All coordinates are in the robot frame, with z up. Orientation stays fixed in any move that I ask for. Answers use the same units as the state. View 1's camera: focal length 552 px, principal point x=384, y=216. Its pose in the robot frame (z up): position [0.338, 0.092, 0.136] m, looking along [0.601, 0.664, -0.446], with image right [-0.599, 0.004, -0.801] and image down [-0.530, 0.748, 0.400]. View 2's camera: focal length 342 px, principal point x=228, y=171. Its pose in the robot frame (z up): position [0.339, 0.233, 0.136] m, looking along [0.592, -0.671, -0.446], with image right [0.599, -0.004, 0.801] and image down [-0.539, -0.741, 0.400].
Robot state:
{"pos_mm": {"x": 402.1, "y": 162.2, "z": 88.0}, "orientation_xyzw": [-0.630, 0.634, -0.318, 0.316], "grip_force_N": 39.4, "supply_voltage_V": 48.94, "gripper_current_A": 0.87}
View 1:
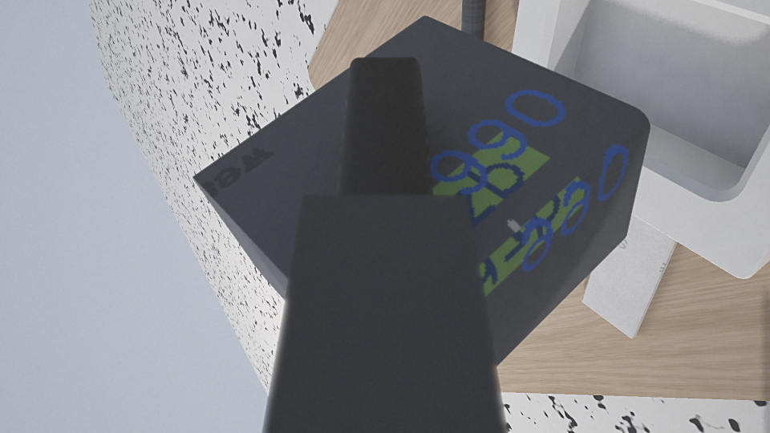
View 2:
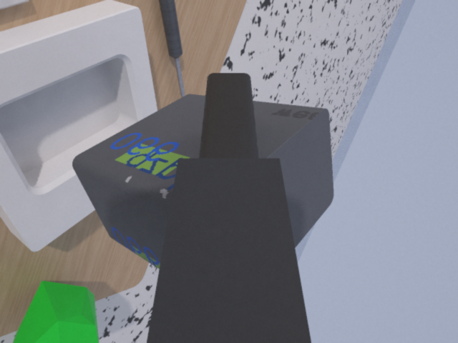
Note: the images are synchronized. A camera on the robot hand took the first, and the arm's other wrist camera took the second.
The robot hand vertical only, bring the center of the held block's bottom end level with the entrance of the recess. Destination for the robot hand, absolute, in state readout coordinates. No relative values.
{"x": 402.1, "y": 162.2, "z": 47.7}
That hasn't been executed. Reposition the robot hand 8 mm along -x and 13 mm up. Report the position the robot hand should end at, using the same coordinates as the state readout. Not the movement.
{"x": 394.1, "y": 162.2, "z": 101.0}
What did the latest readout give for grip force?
39.4 N
